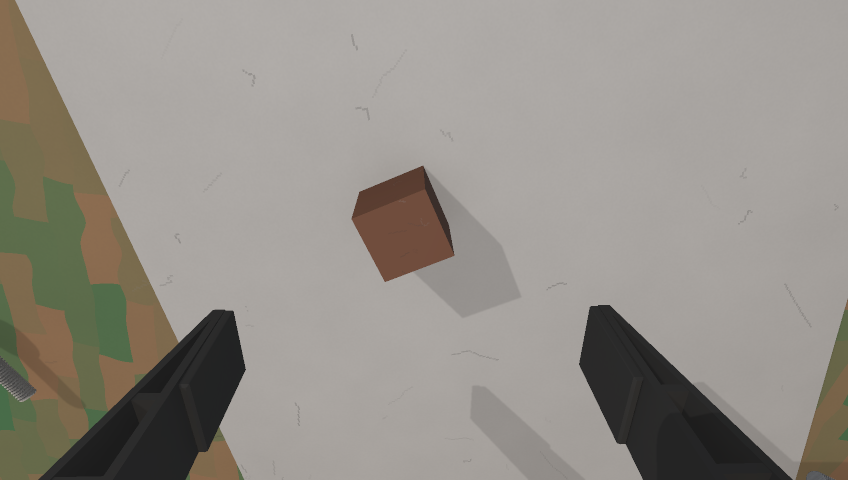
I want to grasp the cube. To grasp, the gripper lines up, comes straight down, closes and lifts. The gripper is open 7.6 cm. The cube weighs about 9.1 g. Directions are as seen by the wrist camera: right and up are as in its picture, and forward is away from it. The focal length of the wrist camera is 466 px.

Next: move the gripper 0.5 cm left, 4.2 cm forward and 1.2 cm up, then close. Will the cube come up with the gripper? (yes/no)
no

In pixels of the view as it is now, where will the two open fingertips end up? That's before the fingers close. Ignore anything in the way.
(276, 272) and (520, 270)

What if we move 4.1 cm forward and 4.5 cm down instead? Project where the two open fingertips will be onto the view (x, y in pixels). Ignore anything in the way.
(293, 456) and (538, 451)
